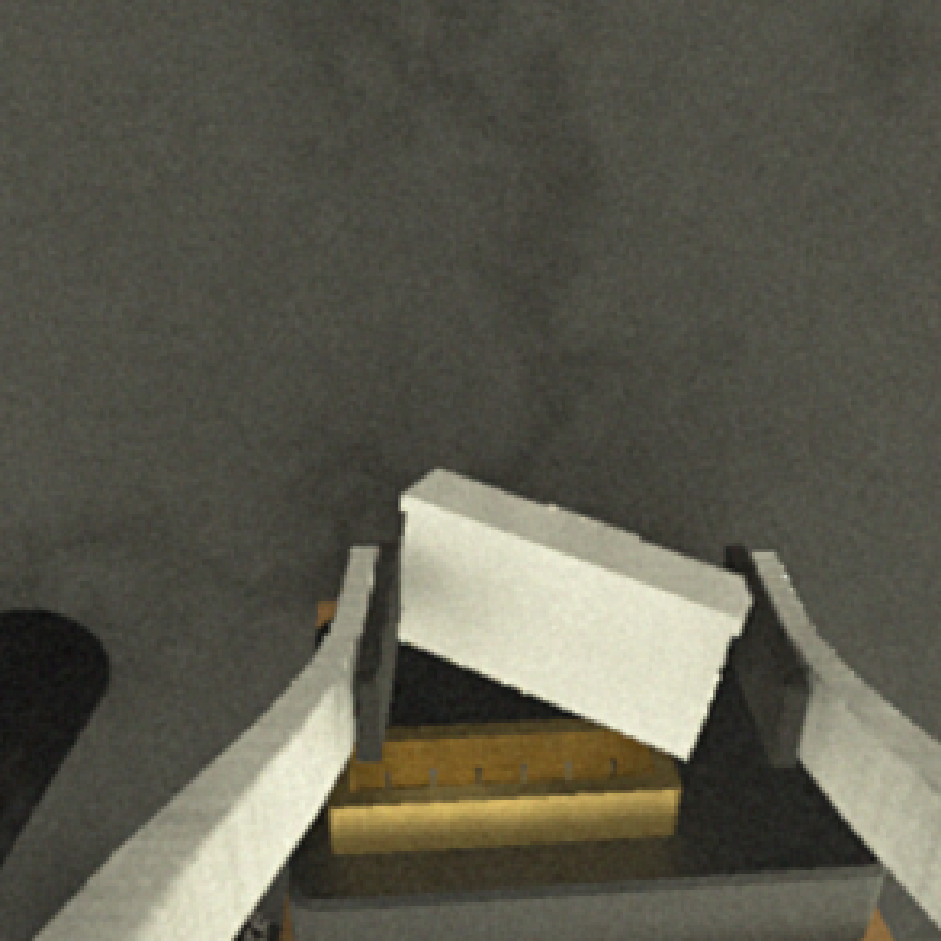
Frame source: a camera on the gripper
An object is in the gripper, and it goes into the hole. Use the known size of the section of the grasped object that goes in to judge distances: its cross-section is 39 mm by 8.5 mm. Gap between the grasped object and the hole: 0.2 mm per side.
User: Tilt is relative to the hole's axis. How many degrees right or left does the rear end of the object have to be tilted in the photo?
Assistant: 8.8° left.
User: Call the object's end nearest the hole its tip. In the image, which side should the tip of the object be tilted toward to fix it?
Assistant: Right
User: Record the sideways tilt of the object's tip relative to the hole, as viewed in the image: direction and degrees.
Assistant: Left, 8.8°
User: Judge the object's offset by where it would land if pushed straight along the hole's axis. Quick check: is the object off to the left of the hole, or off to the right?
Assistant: It's off to the right.
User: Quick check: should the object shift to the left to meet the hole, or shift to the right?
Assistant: It should shift to the left.
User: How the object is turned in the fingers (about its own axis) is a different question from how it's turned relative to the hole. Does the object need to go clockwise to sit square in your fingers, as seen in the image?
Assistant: No
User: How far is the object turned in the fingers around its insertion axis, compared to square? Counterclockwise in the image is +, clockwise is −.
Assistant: -24.4°
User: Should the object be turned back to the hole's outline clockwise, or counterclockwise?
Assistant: counterclockwise
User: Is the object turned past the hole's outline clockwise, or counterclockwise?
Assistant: clockwise
